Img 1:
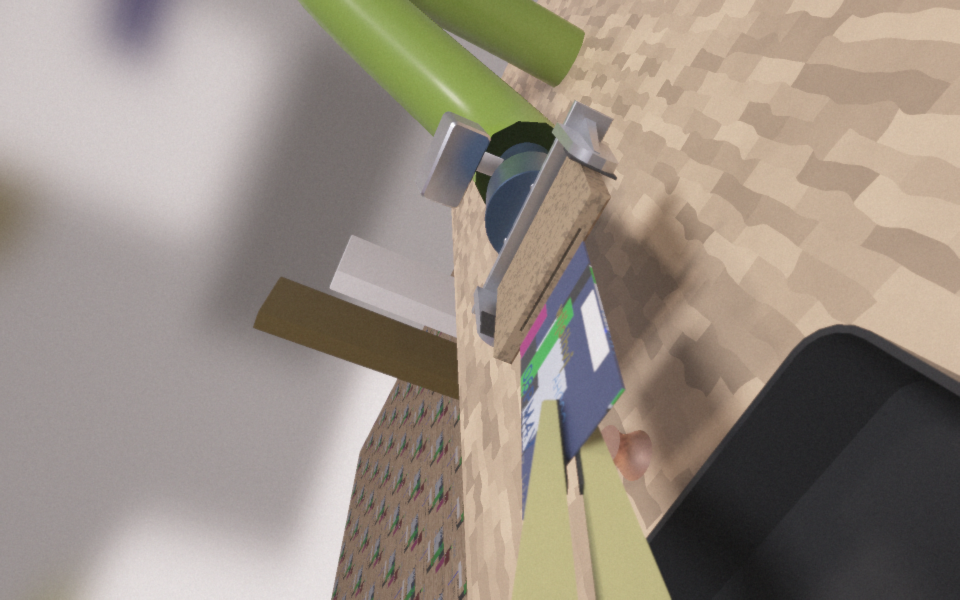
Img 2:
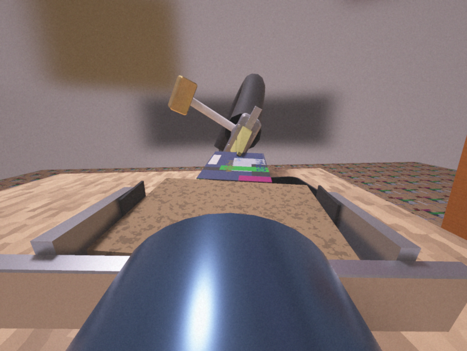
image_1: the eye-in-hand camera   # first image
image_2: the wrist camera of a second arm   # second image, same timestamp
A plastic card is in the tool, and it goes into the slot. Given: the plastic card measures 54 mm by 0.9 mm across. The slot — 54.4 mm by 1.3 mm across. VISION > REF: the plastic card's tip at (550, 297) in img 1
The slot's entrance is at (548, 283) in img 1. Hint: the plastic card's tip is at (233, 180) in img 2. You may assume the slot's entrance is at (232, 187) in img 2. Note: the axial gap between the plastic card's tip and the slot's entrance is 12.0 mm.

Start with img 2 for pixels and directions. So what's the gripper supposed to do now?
It's lined up and straight, so slide it straight in.

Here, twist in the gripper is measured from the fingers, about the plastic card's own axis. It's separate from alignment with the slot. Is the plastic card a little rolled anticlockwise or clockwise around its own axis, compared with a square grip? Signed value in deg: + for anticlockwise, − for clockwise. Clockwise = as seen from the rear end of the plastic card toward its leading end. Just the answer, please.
-26

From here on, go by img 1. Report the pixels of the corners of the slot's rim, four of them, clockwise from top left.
(577, 230), (580, 231), (523, 330), (520, 329)

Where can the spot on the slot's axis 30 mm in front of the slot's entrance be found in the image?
(553, 321)

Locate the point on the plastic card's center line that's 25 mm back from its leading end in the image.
(554, 331)

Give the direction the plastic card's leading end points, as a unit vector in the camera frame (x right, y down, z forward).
[0.06, -0.50, 0.86]

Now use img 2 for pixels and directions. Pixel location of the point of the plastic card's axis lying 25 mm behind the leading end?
(236, 169)

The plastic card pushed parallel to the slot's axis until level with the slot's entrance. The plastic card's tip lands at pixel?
(232, 187)

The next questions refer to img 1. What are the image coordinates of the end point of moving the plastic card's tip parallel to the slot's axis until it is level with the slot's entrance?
(548, 282)
